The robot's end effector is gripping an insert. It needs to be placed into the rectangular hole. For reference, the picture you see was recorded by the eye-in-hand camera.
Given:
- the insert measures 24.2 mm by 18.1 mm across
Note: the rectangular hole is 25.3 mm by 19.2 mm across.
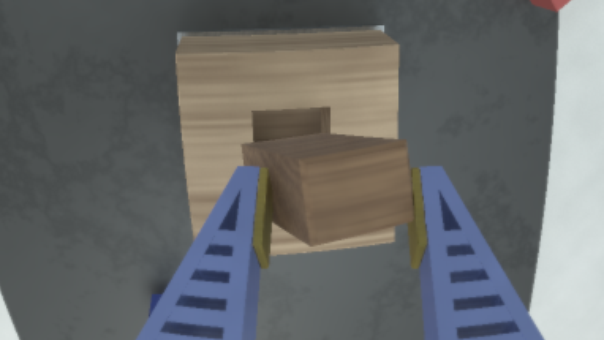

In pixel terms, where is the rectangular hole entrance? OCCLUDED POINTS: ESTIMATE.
(292, 136)

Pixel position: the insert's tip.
(285, 169)

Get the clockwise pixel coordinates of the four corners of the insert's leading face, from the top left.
(244, 147), (318, 137), (325, 189), (252, 201)

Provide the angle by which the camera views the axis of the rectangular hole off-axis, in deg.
24

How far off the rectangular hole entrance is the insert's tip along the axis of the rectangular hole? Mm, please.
25 mm

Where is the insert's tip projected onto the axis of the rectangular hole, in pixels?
(302, 170)

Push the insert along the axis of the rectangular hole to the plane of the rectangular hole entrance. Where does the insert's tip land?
(277, 134)

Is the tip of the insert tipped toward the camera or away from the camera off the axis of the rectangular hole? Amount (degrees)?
17° away

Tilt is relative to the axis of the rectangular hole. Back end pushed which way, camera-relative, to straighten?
Away from the camera.

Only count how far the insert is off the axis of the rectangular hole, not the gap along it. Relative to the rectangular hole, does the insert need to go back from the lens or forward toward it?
Back from the lens, 2 mm.

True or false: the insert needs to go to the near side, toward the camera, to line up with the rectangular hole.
False

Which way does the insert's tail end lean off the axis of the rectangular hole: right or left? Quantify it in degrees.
17° right

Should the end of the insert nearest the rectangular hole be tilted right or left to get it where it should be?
right
